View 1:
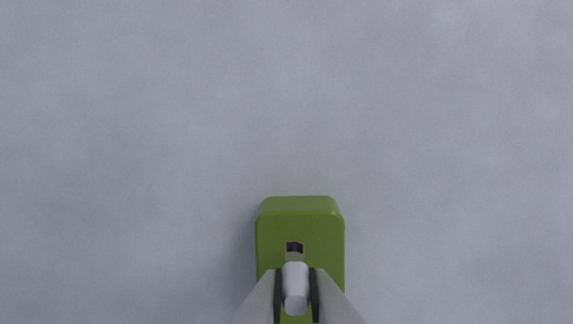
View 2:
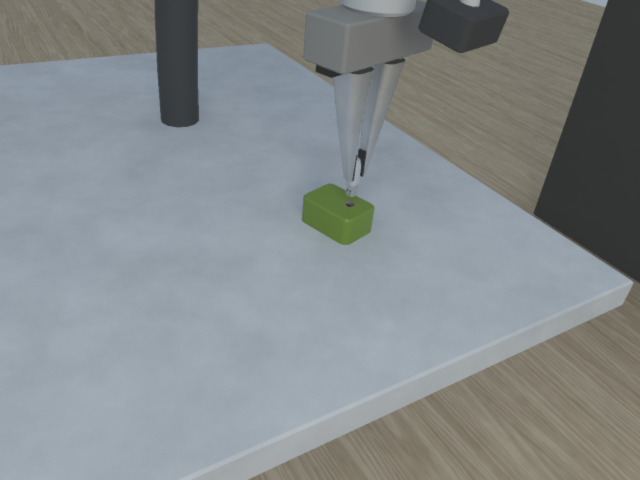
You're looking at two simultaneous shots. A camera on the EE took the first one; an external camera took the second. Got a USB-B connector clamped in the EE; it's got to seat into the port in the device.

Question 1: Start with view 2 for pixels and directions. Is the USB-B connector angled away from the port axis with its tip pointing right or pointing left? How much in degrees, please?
0°
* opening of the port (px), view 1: [294, 250]
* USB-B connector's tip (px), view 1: [295, 260]
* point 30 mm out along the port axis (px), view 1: [295, 282]
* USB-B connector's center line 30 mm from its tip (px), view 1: [295, 296]
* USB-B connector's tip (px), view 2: [350, 194]
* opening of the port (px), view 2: [349, 204]
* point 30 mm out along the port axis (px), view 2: [353, 175]
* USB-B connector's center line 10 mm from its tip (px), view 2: [351, 185]
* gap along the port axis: 1.0 cm
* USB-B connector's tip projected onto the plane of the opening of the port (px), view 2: [349, 204]
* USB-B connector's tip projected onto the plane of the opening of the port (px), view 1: [294, 250]
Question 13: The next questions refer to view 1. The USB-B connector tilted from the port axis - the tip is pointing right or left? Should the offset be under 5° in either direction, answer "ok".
ok
